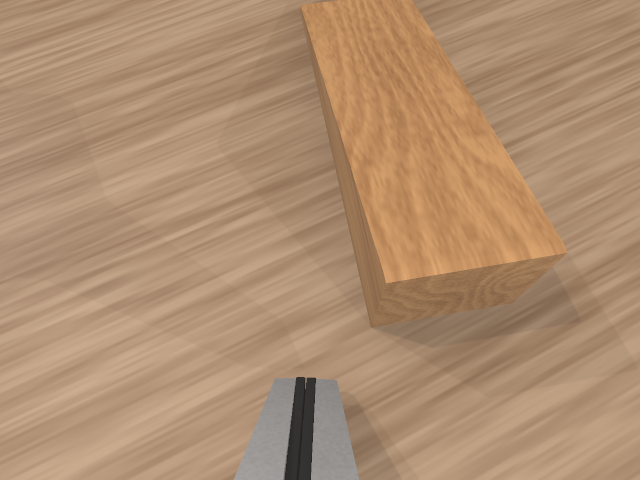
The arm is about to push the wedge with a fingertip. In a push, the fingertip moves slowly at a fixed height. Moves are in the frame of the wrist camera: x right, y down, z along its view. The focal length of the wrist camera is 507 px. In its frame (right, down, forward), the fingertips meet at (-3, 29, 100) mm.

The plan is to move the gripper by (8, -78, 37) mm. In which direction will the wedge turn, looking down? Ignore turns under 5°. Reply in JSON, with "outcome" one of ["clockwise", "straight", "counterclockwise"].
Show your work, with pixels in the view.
The push goes from (305, 388) to (339, 60).
In the view, it goes mostly up.
The center of mass is at (409, 157). Projected to the push's height, it's at (407, 166).
The push's line passes left of the center of mass.
Pushing up, left of the center of mass, turns it clockwise.
Answer: {"outcome": "clockwise"}

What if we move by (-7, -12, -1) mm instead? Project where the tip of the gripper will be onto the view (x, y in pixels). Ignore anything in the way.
(269, 329)
